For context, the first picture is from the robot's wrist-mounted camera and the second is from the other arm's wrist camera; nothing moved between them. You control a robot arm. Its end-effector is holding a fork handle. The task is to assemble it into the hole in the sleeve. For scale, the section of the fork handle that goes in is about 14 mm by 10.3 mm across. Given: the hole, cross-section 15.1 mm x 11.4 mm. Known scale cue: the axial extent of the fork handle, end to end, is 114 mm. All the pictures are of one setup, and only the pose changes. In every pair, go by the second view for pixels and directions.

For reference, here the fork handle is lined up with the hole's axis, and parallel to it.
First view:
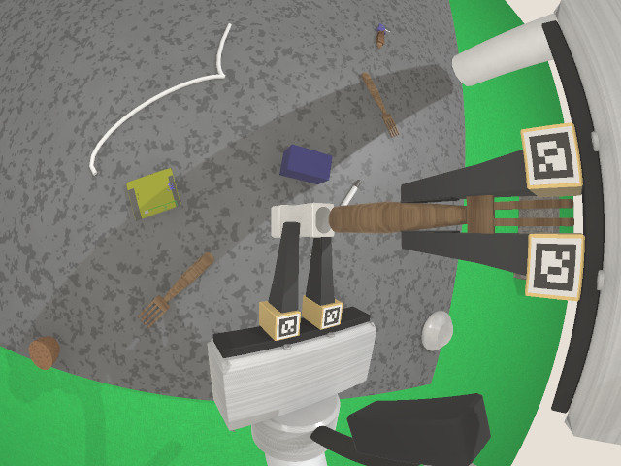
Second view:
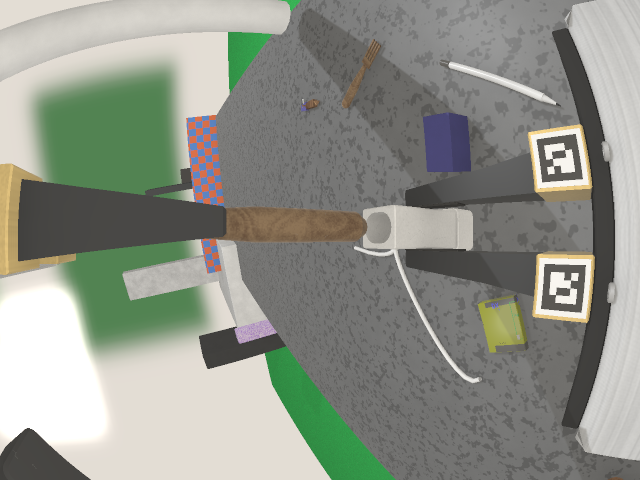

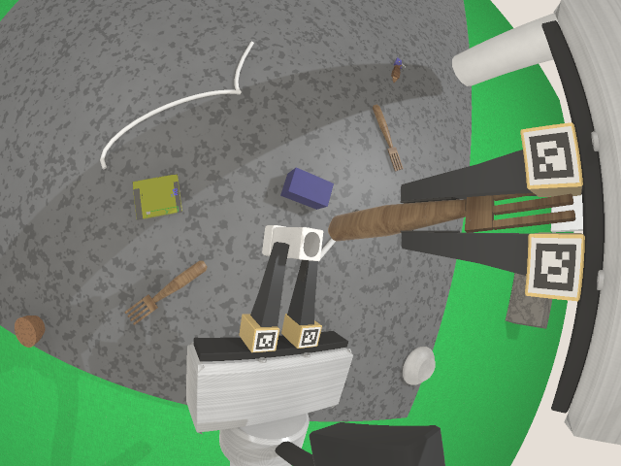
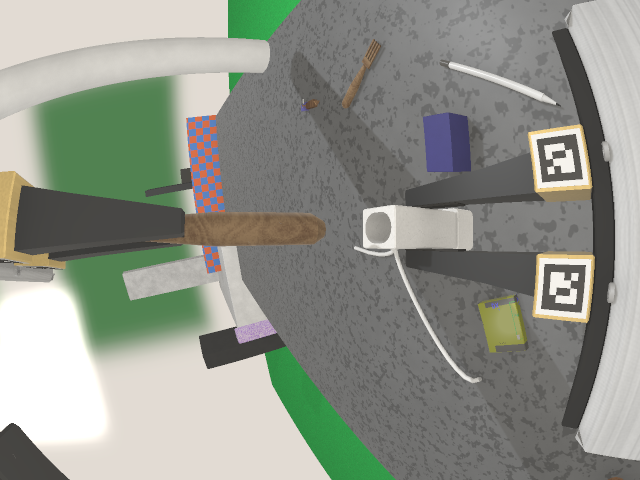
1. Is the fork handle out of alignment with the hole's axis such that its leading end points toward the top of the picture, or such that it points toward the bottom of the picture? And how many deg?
1 degree up
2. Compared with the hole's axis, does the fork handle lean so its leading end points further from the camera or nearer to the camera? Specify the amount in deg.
6 degrees nearer
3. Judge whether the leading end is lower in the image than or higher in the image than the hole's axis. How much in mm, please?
0.8 mm lower
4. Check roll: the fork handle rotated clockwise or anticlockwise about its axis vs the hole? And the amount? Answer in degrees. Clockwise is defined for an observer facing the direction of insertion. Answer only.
17 degrees clockwise
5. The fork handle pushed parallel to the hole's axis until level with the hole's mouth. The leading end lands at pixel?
[362, 229]
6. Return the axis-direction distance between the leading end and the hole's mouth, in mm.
18.5

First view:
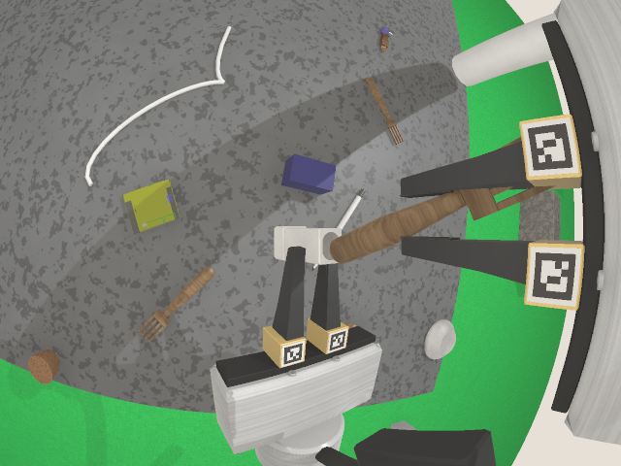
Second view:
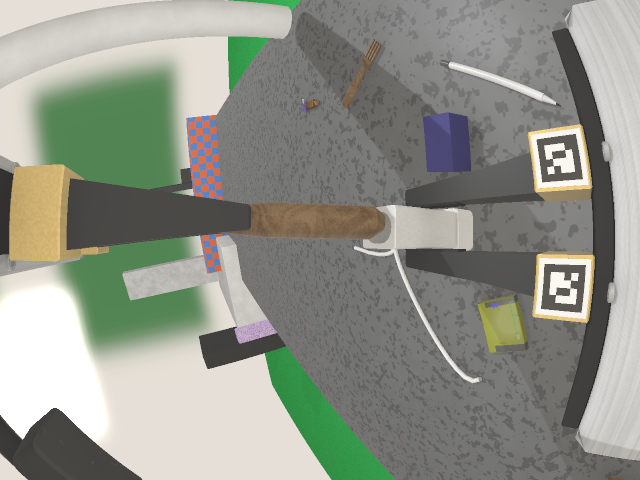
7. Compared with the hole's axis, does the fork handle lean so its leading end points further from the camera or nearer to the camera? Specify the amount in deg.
19 degrees nearer
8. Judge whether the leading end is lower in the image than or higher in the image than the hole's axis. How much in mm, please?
1.6 mm higher
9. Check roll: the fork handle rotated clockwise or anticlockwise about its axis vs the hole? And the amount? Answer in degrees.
19 degrees anticlockwise
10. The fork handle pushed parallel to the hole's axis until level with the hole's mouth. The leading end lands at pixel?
[384, 223]
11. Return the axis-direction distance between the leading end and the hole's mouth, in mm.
1.5

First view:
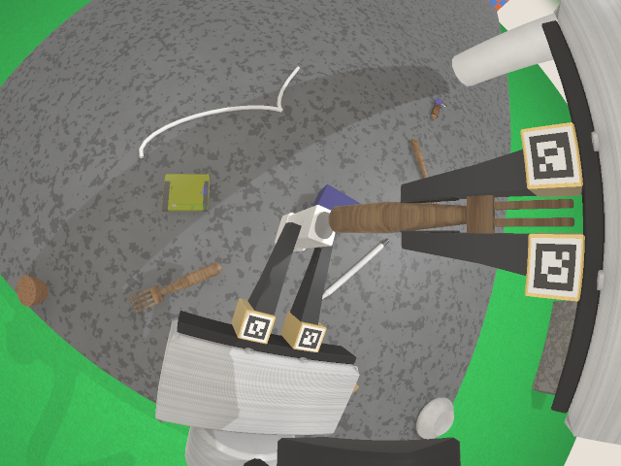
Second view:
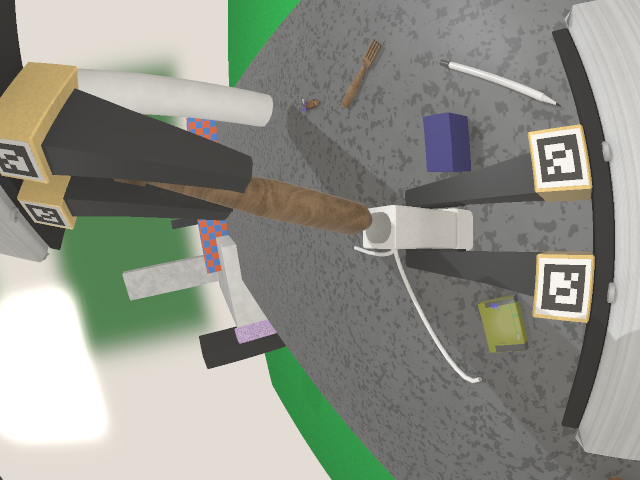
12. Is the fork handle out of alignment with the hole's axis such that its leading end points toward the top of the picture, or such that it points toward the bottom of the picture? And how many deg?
9 degrees down
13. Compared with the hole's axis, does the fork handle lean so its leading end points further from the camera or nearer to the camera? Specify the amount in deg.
3 degrees further
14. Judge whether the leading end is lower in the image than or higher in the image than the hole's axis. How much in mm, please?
2.0 mm higher
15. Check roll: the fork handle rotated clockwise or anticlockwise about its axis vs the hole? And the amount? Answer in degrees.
18 degrees anticlockwise
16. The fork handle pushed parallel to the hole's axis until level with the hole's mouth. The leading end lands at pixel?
[371, 222]
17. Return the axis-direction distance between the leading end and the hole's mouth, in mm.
3.1

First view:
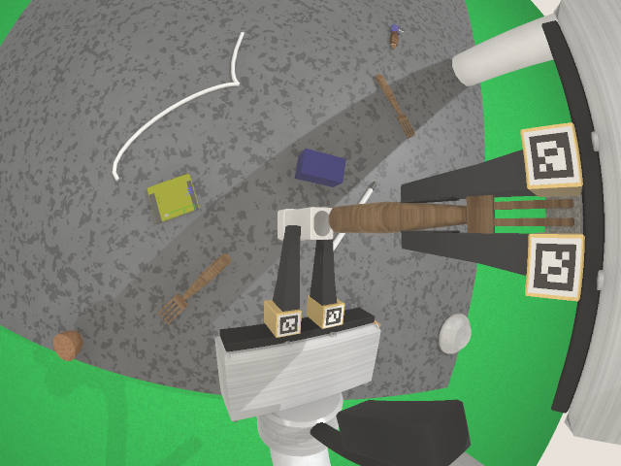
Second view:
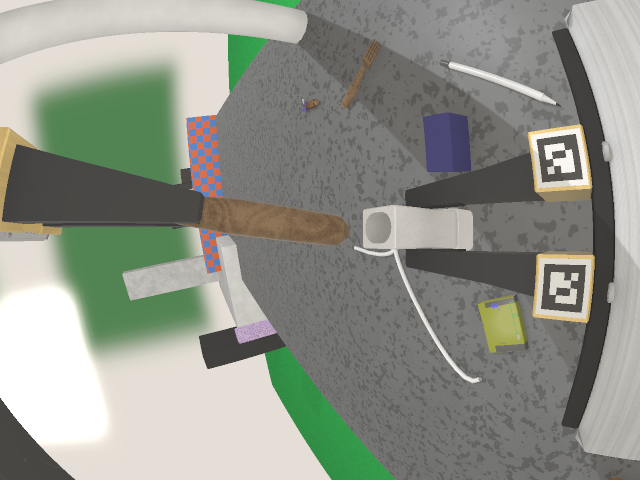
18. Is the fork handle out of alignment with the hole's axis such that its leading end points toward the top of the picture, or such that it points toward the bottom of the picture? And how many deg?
6 degrees down
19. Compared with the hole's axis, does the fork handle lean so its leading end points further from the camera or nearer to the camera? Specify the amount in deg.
0 degrees
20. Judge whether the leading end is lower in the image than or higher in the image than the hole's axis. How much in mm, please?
1.8 mm lower
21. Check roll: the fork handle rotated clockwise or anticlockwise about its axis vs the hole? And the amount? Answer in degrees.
0 degrees
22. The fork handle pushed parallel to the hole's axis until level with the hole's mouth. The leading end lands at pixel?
[374, 232]
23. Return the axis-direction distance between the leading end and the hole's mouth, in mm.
14.0

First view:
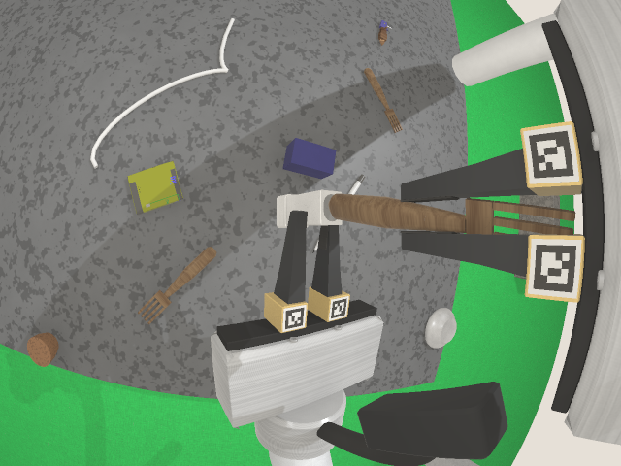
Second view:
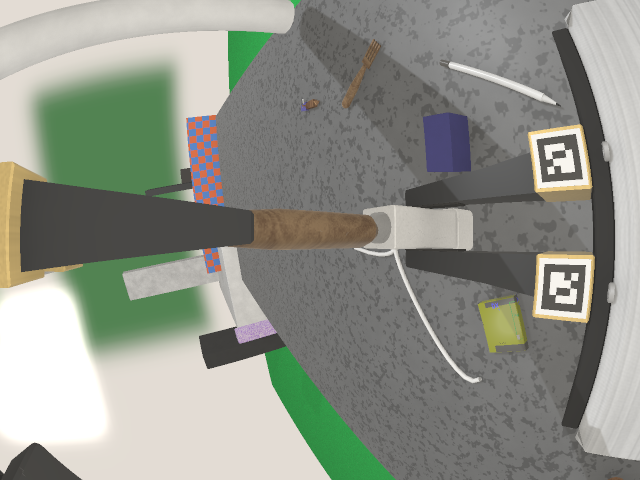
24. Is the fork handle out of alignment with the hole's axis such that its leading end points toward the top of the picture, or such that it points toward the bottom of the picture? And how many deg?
0 degrees
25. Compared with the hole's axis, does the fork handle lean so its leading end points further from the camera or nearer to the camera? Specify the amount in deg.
8 degrees further
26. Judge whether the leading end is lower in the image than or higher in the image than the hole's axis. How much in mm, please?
1.5 mm lower
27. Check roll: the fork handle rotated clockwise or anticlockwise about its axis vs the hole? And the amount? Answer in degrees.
21 degrees anticlockwise
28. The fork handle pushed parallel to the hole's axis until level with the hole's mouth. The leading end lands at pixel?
[376, 231]
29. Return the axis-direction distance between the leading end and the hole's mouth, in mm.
3.1
